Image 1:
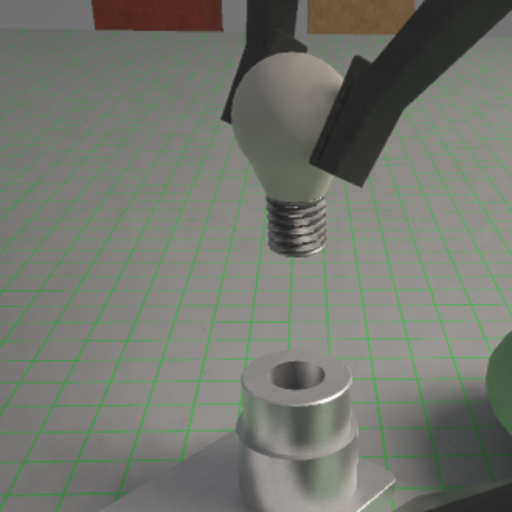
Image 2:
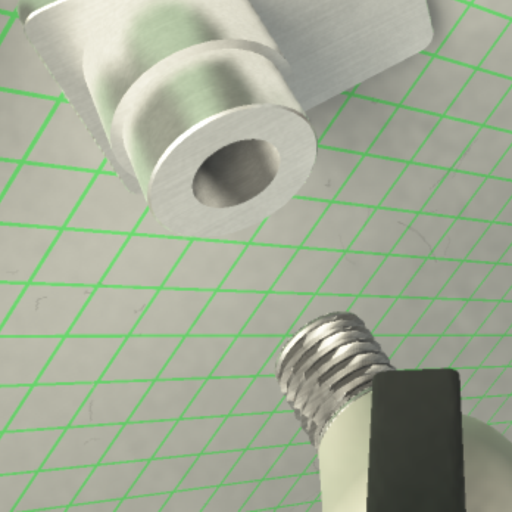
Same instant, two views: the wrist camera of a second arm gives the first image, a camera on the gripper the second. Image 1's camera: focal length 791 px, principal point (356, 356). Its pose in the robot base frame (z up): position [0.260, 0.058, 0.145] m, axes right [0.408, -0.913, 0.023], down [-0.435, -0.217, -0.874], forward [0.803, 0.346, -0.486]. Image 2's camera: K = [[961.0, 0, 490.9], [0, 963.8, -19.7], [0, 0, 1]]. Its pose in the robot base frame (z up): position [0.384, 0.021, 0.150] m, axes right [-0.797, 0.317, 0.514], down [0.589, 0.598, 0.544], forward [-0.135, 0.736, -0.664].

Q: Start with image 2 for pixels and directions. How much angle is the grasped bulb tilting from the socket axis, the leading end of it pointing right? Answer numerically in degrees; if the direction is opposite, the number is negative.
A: -5
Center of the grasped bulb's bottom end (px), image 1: (297, 245)
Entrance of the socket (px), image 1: (296, 375)
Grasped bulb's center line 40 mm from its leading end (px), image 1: (292, 71)
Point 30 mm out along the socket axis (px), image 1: (294, 266)
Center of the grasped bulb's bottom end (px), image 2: (318, 348)
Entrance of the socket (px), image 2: (237, 173)
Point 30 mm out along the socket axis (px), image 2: (308, 316)
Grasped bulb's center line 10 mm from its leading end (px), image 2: (353, 403)
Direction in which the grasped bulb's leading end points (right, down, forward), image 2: [-0.58, -0.46, 0.67]
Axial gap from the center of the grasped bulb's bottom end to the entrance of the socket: 35.3 mm
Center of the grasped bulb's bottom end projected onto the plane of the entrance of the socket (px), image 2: (232, 174)
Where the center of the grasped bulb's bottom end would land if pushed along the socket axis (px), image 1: (299, 374)
